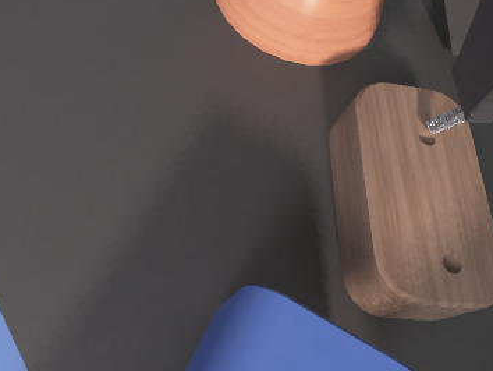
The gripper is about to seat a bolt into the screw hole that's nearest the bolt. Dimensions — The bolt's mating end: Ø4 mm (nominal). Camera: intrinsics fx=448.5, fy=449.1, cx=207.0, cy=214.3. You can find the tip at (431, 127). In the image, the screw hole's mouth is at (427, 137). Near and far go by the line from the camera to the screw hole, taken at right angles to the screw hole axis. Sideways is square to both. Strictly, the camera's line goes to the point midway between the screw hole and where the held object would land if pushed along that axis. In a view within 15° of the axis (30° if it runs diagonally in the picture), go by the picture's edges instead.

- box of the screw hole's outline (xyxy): [418, 129, 435, 145]
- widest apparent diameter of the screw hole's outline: 19 px
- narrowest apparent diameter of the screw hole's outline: 13 px
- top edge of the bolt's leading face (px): (427, 120)
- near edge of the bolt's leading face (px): (428, 130)
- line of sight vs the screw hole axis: 49 deg
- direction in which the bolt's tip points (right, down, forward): [-0.58, 0.27, 0.77]
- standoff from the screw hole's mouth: 0.20 cm
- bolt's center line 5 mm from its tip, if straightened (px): (445, 115)
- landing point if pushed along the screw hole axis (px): (425, 131)
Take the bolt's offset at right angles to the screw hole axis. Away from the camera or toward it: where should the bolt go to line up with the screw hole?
Toward it
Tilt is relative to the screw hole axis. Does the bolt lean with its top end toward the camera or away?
away
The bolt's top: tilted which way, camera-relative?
Away from the camera.
